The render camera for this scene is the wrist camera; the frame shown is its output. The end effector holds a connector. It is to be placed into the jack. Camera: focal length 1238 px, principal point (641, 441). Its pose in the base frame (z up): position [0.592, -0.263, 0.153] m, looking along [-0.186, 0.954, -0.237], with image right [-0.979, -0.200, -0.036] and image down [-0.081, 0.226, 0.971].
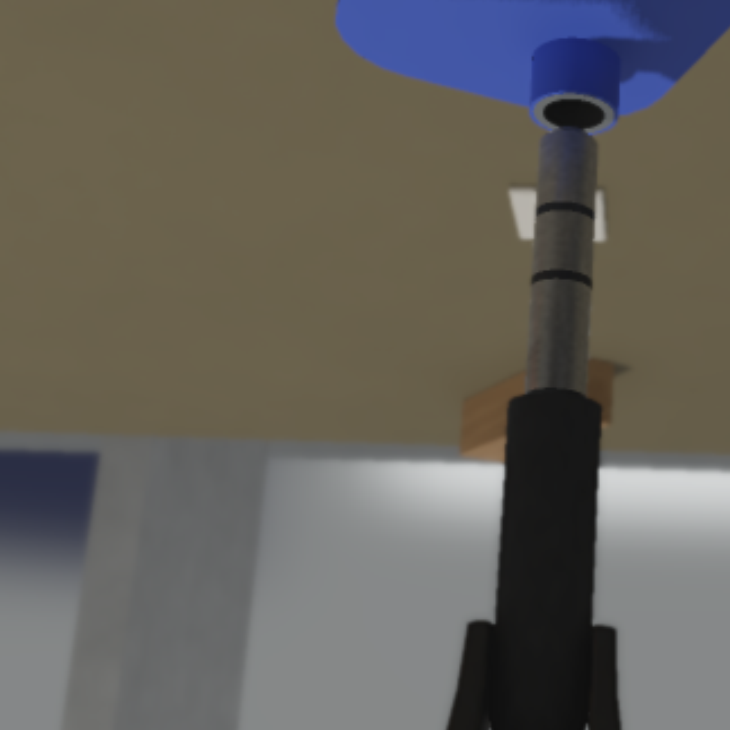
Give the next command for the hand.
Shift the connector 2 mm further from the camera. Then guide it straight in.
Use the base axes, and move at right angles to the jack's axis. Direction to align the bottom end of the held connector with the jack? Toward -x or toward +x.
-x
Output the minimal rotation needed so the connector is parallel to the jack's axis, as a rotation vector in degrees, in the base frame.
[0, 0, 0]
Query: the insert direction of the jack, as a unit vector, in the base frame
[0.00, 0.00, -1.00]
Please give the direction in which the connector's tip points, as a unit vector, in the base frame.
[0.00, 0.00, -1.00]
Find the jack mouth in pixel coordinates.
(573, 114)
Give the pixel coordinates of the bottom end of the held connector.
(569, 136)
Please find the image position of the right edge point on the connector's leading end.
(589, 138)
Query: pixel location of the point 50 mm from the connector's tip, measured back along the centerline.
(544, 602)
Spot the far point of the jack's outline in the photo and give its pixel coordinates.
(573, 129)
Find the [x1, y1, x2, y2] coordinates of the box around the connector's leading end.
[548, 126, 590, 146]
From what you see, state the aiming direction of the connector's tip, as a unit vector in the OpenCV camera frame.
[0.03, -0.97, 0.24]
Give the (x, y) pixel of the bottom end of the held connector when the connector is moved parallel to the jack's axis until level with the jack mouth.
(571, 102)
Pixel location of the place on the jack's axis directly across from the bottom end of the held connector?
(572, 147)
